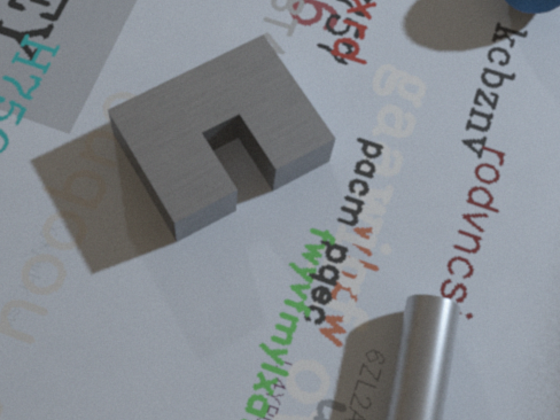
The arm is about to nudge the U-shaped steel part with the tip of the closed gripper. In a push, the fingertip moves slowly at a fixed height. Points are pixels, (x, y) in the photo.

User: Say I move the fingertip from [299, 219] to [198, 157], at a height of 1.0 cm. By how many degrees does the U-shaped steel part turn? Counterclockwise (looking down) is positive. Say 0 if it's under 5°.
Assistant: -19
